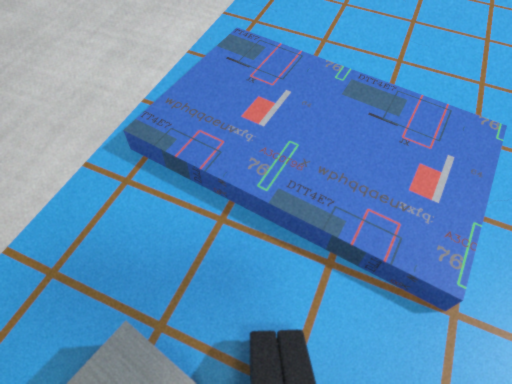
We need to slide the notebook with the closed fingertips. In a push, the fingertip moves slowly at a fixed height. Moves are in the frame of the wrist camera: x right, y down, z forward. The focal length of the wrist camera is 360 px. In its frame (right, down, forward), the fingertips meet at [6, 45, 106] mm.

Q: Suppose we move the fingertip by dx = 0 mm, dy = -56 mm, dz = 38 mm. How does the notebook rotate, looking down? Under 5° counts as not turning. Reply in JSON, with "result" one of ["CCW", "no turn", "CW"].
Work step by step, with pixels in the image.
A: The push goes from [275, 343] to [271, 164].
In the image, it goes mostly up.
The center of mass is at [317, 137].
The push's line passes left of the center of mass.
Pushing up, left of the center of mass, turns it clockwise.
Answer: {"result": "CW"}
